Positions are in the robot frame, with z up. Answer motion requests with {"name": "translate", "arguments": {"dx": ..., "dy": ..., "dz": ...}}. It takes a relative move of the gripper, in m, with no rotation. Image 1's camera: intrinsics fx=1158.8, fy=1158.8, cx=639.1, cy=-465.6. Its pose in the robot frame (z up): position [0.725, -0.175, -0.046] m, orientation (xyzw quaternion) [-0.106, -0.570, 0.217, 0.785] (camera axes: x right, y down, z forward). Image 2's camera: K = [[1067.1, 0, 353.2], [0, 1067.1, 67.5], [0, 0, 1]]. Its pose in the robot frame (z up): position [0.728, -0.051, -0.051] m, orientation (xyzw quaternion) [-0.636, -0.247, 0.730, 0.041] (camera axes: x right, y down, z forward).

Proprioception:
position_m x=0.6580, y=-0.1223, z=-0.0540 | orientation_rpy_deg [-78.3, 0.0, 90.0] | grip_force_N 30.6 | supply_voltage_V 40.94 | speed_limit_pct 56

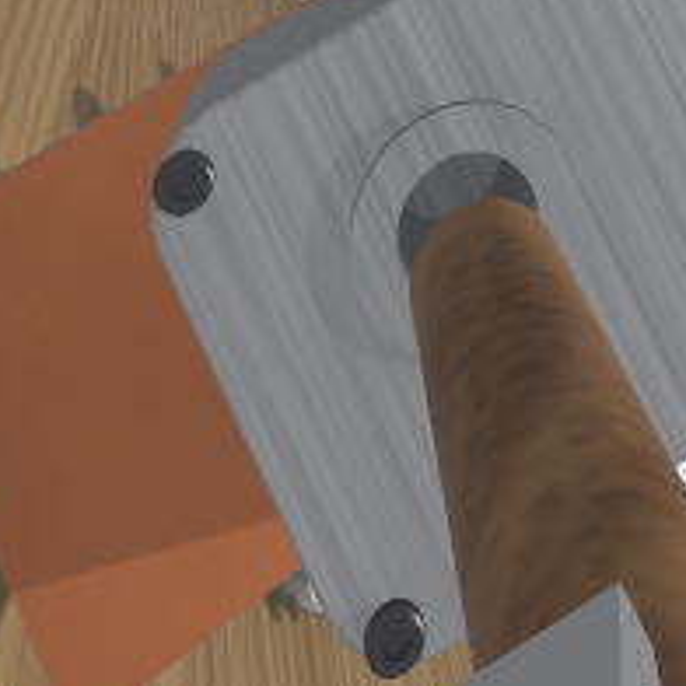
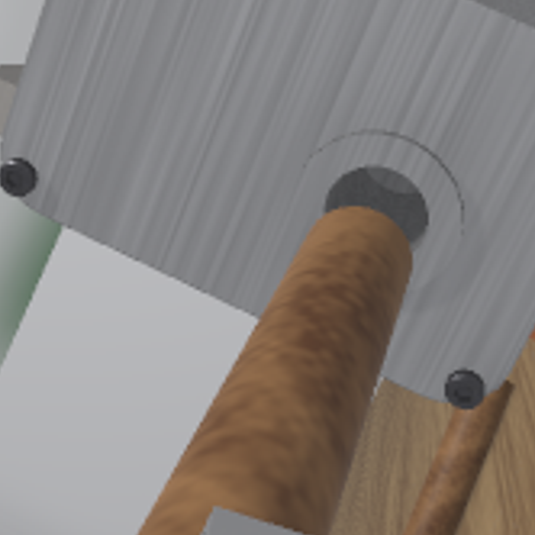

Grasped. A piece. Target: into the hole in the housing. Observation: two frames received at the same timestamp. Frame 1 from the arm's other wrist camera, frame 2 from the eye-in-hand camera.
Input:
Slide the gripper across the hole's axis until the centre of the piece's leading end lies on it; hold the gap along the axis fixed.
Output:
{"name": "translate", "arguments": {"dx": 0.0000, "dy": -0.0001, "dz": 0.0000}}
